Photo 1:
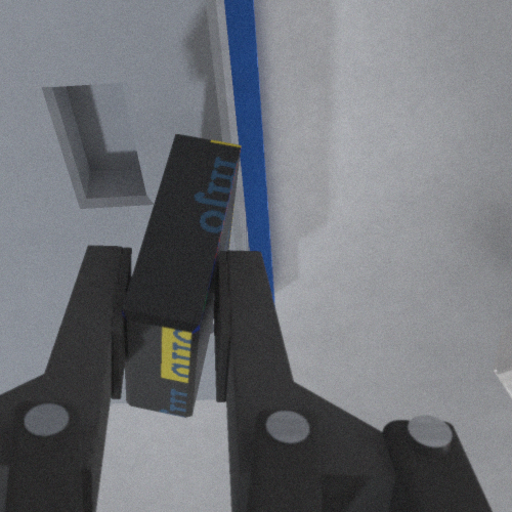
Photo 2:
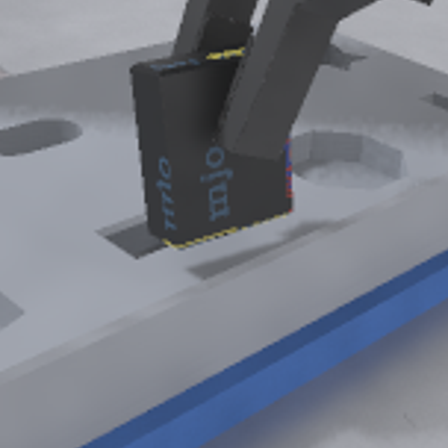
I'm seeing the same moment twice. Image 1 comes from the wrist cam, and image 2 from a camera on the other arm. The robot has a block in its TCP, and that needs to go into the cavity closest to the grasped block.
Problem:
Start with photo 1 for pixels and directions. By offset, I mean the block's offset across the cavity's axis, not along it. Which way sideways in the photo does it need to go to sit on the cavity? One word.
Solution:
left
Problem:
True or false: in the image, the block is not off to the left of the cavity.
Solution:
True
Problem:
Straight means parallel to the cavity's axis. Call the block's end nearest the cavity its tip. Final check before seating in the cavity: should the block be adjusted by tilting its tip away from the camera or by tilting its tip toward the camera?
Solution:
It should be adjusted by tilting its tip 2° away from the camera.
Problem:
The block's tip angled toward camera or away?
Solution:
toward
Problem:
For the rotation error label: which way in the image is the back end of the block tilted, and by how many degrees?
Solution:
Left, 11°
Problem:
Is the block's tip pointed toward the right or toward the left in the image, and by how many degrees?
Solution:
Toward the right, 11°
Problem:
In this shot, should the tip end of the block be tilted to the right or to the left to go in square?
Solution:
It should be tilted to the left.
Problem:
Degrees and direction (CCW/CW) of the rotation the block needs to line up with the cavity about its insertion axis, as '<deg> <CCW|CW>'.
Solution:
8 CCW
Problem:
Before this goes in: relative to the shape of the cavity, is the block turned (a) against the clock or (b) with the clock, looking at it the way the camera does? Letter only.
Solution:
b
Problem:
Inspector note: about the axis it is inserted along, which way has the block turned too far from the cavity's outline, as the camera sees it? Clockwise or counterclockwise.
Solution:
clockwise
